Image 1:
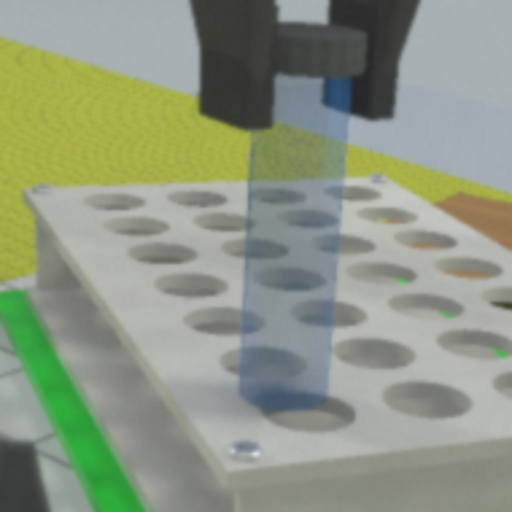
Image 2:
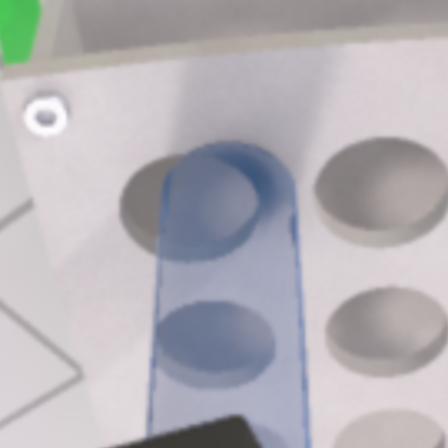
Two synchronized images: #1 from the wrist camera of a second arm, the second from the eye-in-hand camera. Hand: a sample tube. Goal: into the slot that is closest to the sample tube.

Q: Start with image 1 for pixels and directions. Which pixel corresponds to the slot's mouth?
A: (308,411)
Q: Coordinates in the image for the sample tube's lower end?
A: (282,396)
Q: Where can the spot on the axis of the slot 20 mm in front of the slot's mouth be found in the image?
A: (315,324)
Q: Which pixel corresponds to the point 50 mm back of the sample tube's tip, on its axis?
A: (296,169)
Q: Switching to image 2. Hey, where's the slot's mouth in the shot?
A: (189,210)
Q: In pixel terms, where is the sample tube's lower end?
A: (229,192)
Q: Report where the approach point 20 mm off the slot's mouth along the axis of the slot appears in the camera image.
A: (185,303)
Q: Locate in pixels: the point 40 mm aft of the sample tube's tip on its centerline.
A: (228,398)
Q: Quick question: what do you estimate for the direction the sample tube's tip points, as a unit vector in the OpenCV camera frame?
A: [0.00, -0.80, 0.60]
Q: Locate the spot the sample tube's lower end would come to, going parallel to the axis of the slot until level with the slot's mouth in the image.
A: (229,187)
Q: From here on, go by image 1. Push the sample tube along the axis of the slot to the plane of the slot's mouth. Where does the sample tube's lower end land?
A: (282,401)
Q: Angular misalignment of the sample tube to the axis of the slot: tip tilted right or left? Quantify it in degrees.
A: 0°
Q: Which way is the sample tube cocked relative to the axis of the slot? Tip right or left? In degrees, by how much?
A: 0°
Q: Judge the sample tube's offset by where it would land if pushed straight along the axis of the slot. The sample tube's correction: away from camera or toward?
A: Toward the camera.
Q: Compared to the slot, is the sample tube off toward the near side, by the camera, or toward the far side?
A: Toward the far side, 4.4 mm.
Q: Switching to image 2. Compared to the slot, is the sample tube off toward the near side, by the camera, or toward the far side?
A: Toward the near side, 4.4 mm.
